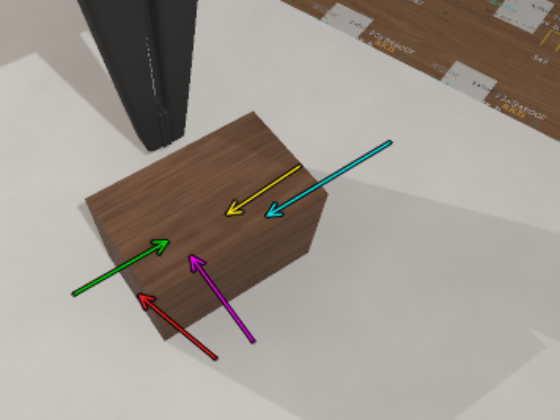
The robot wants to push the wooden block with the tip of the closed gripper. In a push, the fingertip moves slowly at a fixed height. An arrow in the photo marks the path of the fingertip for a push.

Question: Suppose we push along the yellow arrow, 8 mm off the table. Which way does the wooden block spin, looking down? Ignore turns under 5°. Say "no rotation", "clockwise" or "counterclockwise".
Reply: counterclockwise
